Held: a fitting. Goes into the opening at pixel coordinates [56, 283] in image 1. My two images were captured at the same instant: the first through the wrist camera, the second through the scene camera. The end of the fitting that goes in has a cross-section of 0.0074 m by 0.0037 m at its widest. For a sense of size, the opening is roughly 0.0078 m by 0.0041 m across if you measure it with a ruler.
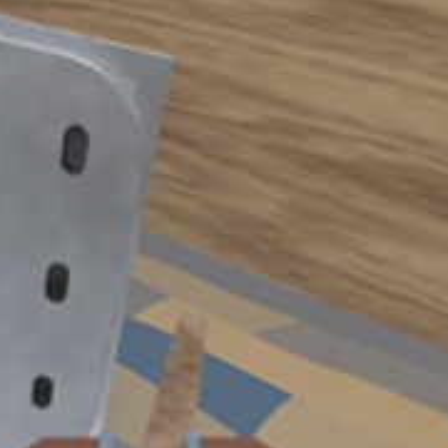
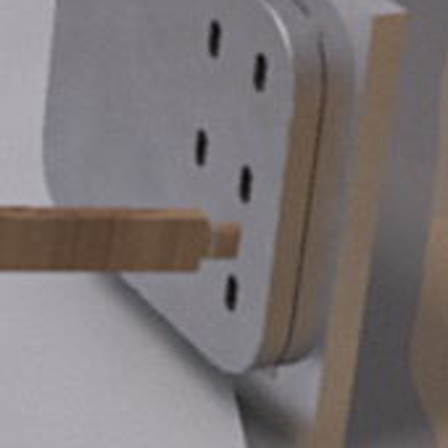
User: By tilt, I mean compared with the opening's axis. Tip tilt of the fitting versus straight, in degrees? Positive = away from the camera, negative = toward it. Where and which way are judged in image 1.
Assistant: +5°
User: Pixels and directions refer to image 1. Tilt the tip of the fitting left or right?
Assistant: Left
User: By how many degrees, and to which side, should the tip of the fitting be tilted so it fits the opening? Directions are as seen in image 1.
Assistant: 7° to the left
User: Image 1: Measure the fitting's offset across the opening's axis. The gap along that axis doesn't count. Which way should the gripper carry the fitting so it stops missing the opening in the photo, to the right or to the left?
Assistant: It should carry it to the left.
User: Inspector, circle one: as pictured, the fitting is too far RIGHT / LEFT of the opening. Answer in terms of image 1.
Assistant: Right
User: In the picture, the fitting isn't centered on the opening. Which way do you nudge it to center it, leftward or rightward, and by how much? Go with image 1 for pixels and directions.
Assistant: Leftward, 25.5 mm
